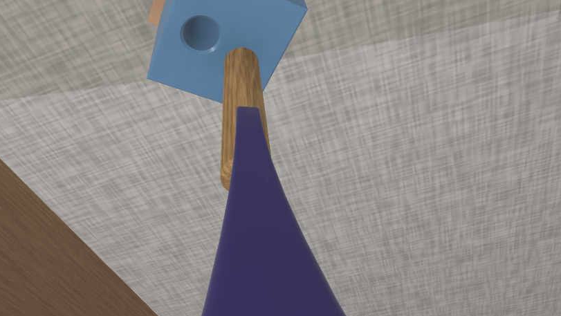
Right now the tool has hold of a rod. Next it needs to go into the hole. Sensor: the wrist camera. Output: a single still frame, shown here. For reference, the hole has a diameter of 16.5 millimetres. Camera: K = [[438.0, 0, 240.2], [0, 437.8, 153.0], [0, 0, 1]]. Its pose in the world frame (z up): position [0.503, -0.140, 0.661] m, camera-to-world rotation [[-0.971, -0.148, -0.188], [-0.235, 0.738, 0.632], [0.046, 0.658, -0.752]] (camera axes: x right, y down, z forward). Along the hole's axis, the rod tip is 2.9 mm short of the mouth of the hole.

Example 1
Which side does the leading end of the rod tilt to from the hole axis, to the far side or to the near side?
Far side
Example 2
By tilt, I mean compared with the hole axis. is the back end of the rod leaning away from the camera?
no
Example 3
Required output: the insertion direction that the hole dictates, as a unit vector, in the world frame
[0.00, 0.00, -1.00]
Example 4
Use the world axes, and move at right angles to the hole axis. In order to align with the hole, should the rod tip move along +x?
Yes
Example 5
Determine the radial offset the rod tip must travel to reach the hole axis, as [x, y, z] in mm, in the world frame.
[20.5, -7.9, 0.0]
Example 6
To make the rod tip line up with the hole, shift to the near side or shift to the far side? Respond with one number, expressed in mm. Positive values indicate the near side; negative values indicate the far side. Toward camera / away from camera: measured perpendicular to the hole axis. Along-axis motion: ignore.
12.4
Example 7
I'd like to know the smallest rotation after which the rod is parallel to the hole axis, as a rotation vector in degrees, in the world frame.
[-6, -3, 0]
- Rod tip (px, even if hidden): [241, 62]
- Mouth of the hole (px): [201, 35]
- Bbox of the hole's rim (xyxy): [182, 17, 219, 51]
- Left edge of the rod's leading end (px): [228, 62]
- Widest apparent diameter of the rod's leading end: 26 px
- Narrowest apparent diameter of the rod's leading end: 24 px
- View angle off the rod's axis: 22°
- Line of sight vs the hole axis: 26°
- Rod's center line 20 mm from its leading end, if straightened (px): [243, 85]
